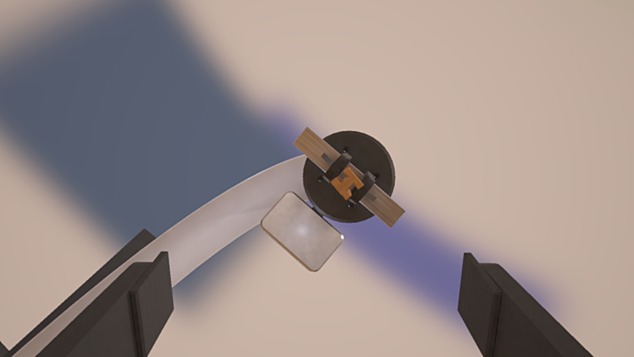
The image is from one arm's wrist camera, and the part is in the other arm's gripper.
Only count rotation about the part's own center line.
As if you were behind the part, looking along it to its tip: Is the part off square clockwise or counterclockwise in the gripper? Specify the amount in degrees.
8.7 deg counterclockwise

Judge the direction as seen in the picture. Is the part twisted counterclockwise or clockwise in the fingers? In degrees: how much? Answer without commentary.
8.7 deg clockwise

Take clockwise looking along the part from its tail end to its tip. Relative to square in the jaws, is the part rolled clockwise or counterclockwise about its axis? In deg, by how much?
8.7 deg counterclockwise

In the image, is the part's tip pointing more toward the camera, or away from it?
toward
